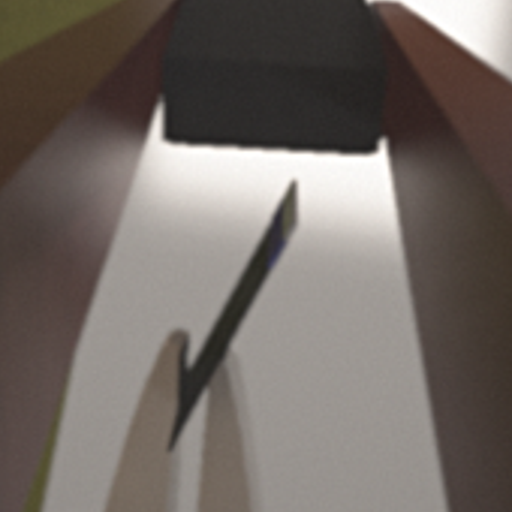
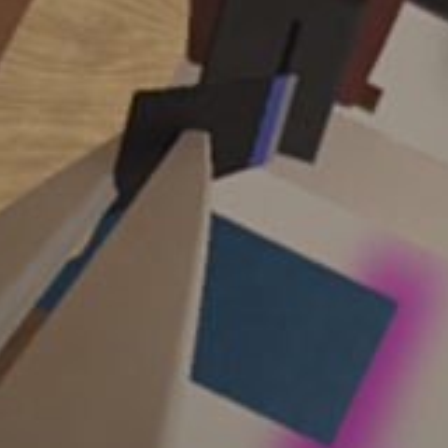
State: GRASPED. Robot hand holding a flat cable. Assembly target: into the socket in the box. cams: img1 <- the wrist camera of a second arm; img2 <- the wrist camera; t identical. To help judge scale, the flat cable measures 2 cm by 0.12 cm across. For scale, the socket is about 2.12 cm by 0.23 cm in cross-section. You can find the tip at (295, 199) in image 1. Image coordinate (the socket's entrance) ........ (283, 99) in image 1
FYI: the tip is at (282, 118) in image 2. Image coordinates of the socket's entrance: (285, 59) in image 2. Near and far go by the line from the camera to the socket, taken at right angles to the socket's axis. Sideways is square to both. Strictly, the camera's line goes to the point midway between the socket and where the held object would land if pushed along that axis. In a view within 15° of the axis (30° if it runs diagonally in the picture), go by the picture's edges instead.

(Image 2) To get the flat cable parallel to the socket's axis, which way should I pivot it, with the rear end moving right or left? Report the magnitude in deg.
24.0° right

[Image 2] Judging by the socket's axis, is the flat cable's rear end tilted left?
yes

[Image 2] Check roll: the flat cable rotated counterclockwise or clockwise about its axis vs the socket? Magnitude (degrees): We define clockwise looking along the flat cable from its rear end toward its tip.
3.6° counterclockwise

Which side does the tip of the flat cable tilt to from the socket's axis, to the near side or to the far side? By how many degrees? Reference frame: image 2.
7.0° to the far side

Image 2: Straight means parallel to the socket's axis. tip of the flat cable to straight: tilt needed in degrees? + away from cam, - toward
-7.0°

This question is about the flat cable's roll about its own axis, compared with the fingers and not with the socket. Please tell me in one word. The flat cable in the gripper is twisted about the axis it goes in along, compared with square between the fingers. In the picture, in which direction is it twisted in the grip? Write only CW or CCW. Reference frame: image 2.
CW

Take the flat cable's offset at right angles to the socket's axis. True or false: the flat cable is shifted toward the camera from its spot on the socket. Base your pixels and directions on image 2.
False

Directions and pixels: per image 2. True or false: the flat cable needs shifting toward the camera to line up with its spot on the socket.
True

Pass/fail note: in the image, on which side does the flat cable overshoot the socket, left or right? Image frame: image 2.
Right

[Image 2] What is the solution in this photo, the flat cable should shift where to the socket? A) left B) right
A
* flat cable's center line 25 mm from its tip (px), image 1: (236, 305)
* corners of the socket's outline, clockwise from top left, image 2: (292, 18), (302, 21), (278, 99), (269, 96)
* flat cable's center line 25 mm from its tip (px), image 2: (218, 132)
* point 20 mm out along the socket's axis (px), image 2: (272, 87)
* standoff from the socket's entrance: 23.6 mm
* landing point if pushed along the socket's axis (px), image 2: (296, 81)
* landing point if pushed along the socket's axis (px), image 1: (305, 89)
